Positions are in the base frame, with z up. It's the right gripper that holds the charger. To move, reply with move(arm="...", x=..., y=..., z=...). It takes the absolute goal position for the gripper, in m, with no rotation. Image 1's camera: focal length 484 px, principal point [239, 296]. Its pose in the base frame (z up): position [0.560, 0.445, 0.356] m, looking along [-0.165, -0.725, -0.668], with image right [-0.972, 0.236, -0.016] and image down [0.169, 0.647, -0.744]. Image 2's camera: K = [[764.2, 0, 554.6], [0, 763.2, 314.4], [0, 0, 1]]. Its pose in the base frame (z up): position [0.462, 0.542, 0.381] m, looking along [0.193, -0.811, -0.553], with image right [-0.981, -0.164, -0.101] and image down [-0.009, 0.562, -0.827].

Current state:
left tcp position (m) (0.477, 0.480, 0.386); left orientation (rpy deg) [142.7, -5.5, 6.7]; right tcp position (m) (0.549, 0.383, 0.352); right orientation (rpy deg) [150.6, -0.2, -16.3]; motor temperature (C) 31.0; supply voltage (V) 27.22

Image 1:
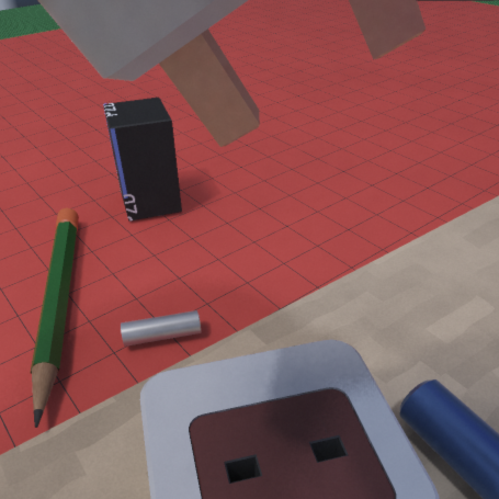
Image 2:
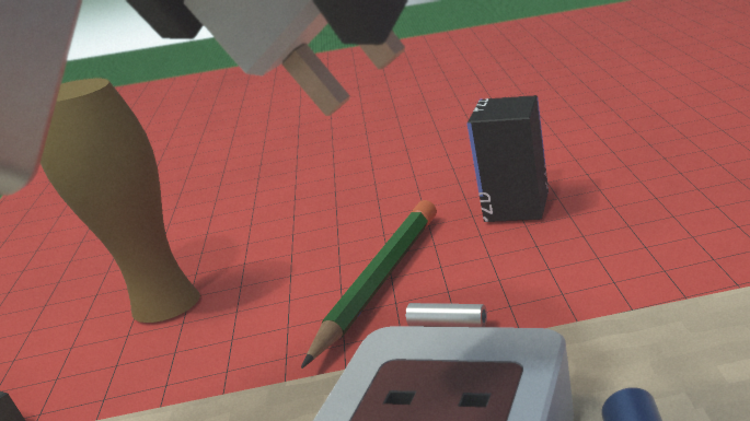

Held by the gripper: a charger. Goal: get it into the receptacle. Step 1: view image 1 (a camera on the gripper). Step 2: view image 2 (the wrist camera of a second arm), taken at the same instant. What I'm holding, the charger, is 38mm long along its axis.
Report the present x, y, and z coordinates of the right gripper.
(0.549, 0.383, 0.352)

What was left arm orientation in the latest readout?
[142.7, -5.5, 6.7]

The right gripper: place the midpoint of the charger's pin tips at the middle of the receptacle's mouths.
move(arm="right", x=0.549, y=0.386, z=0.265)
